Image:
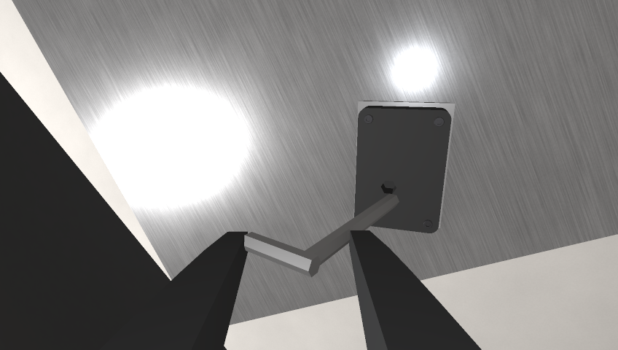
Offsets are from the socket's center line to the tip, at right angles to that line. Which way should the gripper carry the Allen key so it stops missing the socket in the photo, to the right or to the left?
It should carry it to the left.
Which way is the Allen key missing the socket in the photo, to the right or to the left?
It's missing it to the right.
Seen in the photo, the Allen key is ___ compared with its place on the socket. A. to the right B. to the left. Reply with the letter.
A
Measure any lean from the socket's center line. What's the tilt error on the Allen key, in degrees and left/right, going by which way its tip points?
19° right
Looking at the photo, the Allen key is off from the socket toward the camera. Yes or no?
No
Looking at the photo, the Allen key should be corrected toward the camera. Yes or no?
Yes
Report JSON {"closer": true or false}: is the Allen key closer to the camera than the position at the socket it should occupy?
{"closer": false}
